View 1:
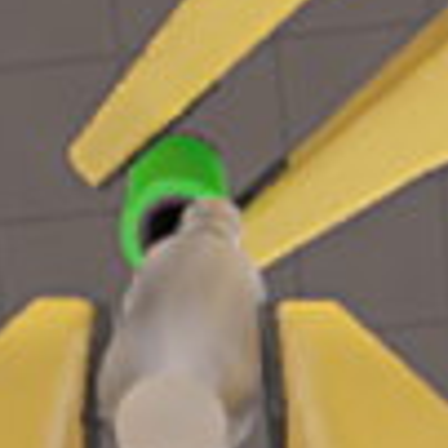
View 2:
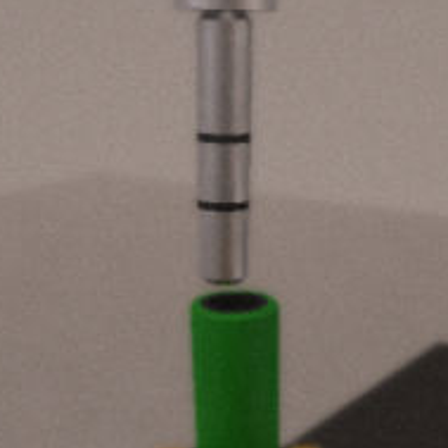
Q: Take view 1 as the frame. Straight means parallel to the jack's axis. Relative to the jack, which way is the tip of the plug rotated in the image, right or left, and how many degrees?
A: Right, 3 degrees
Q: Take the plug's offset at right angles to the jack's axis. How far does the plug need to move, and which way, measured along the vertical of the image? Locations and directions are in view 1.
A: 2 mm toward the bottom
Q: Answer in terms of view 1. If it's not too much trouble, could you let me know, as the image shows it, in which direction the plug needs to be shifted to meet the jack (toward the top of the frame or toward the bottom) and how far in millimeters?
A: Toward the bottom of the frame, 2 mm
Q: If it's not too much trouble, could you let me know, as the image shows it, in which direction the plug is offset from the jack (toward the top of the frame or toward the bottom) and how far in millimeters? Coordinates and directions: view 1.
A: Toward the top of the frame, 2 mm
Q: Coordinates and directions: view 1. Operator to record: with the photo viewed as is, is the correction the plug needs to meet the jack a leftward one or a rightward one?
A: Leftward
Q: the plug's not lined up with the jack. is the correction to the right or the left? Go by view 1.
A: to the left
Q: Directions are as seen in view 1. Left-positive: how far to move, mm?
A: 4 mm
